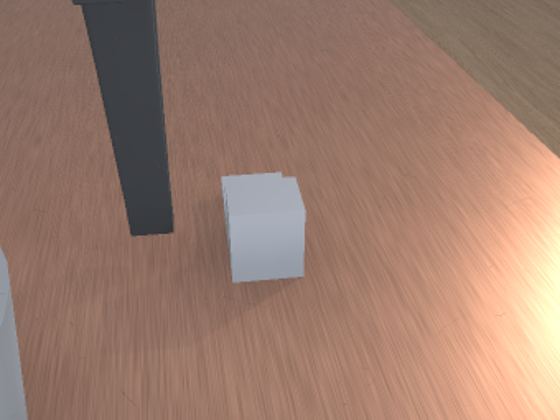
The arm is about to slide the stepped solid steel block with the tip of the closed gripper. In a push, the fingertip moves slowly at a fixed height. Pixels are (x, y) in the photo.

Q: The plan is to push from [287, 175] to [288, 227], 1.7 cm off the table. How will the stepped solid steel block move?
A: It slides, and turns clockwise by about 15° (seen from above).
